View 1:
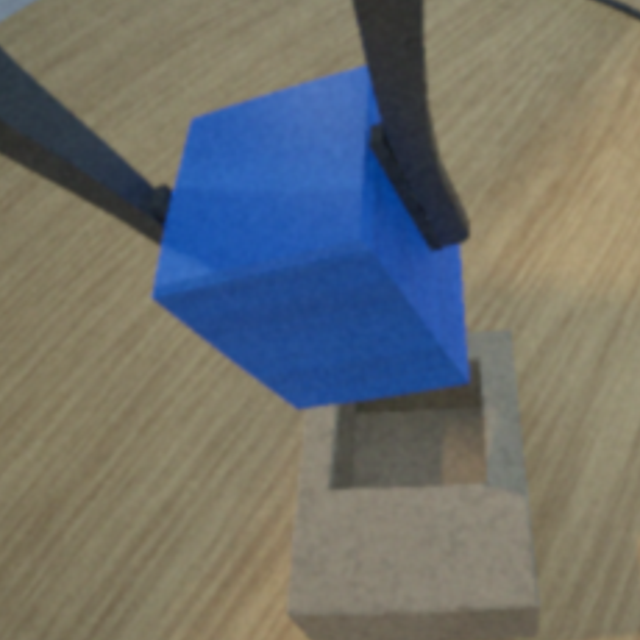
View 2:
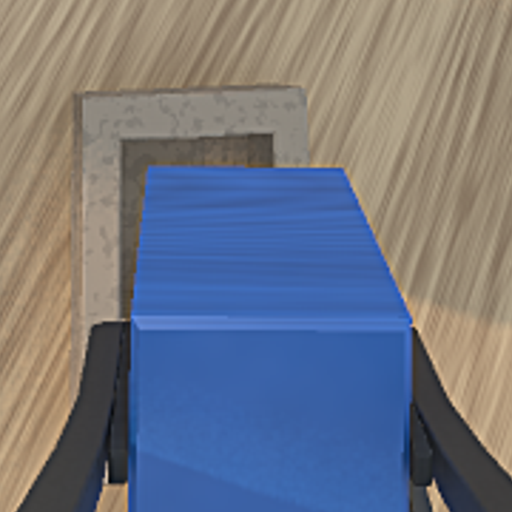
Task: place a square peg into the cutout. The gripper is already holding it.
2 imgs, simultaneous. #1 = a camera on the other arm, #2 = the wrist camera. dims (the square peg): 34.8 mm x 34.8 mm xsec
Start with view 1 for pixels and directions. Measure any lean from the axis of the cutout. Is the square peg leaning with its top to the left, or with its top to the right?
Top to the left
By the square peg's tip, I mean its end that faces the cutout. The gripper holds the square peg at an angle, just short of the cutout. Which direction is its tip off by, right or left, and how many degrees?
Right, 16 degrees
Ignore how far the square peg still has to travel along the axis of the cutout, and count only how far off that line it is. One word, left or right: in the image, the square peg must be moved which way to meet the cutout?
right
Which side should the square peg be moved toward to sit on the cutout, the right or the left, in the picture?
right
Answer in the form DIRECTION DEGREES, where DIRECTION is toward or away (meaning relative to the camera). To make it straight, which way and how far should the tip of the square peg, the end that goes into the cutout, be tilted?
toward 11
